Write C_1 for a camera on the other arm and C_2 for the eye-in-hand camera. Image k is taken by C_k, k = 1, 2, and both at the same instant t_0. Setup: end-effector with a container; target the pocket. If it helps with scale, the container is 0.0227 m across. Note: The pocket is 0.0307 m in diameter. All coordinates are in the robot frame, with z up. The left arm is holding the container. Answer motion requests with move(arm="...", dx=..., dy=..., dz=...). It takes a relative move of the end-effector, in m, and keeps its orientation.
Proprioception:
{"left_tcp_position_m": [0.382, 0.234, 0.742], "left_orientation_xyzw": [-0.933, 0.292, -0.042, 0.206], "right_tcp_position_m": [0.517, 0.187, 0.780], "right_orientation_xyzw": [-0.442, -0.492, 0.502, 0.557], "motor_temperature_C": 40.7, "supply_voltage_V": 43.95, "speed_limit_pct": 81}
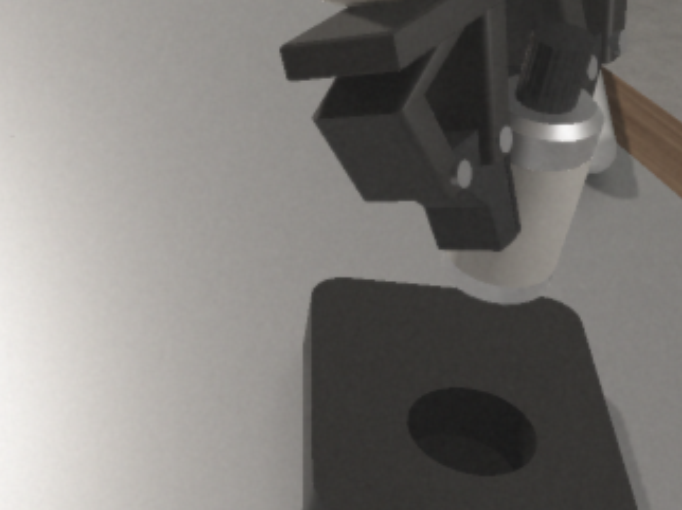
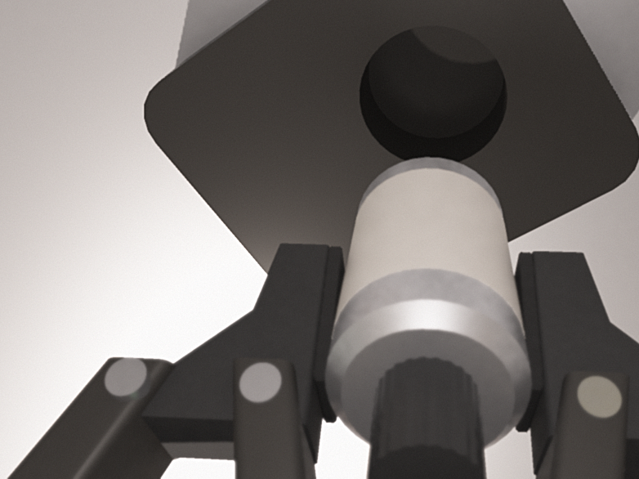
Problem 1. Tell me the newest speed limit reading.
81%
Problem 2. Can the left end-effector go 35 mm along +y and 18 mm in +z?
move(arm="left", dx=0.000, dy=0.035, dz=0.018)
